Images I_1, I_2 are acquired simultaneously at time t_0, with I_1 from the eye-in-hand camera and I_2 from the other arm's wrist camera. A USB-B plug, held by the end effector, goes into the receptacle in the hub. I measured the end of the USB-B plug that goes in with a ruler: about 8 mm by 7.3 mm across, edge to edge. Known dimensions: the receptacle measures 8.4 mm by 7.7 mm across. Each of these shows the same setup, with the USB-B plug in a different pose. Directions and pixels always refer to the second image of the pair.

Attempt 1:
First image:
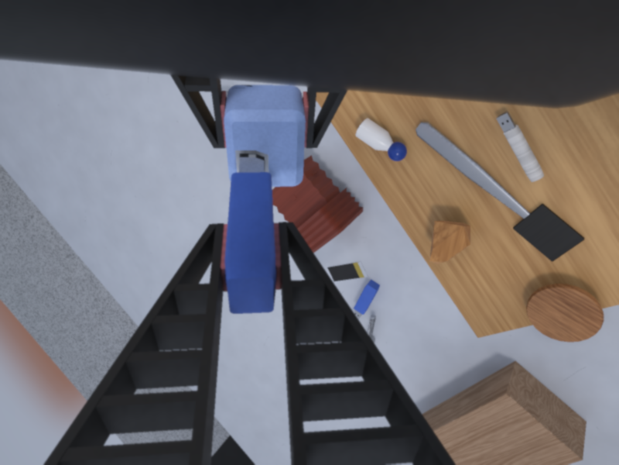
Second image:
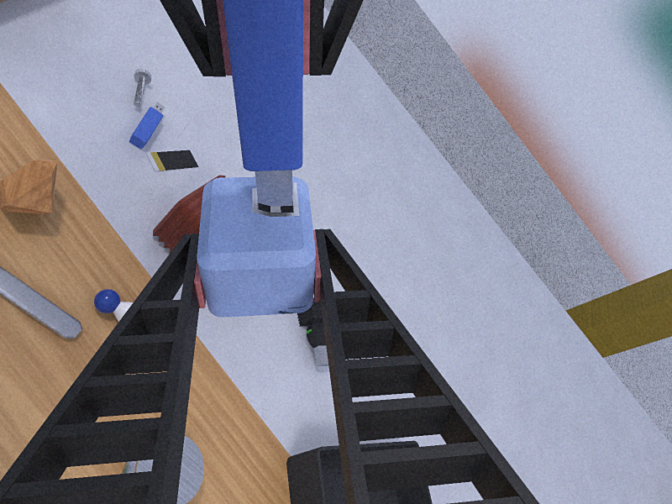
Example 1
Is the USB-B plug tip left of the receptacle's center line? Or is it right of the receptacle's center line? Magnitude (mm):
0.0 mm
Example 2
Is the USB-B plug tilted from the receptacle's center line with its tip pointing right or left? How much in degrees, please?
Right, 1 degree

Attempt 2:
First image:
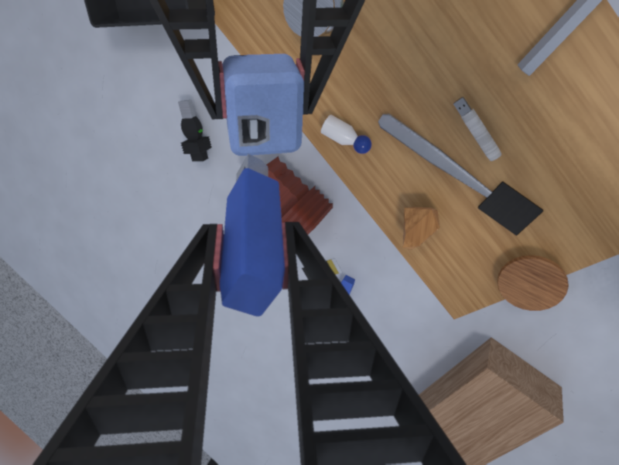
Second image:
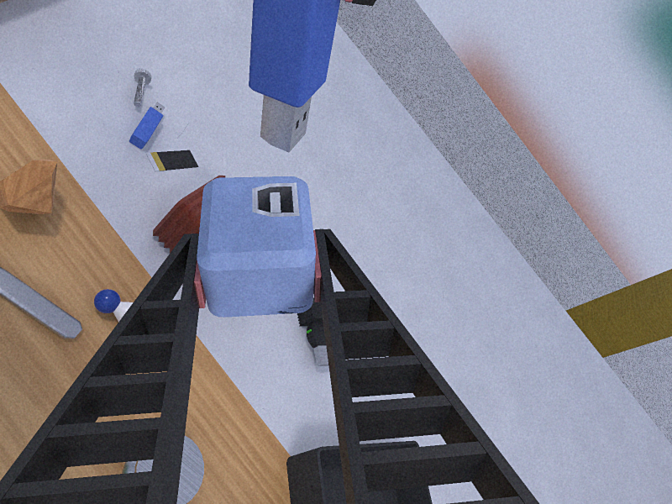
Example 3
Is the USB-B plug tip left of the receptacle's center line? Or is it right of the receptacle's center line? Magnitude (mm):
Right, 1.8 mm
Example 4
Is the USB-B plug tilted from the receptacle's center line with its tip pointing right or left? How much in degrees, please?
Left, 7 degrees

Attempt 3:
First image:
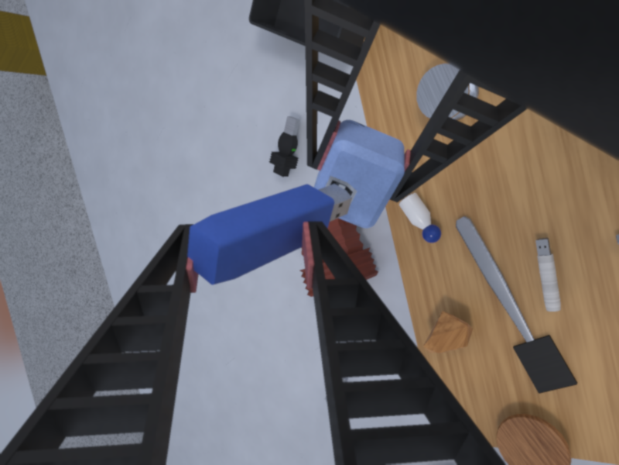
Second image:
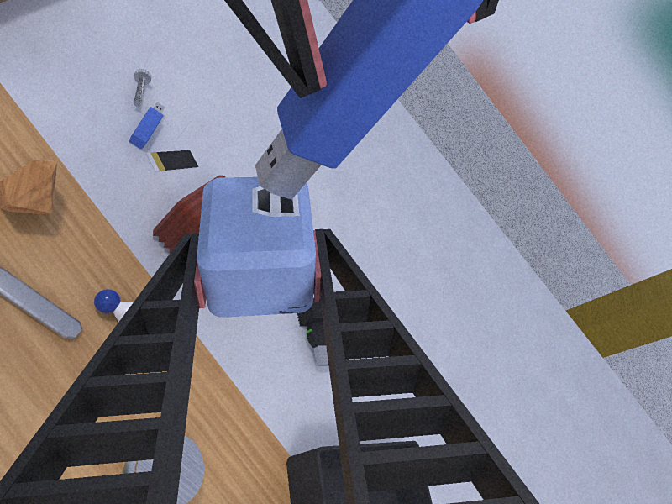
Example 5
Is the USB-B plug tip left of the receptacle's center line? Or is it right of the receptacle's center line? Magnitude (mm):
Left, 0.4 mm
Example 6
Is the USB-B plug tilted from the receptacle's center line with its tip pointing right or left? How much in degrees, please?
Left, 33 degrees
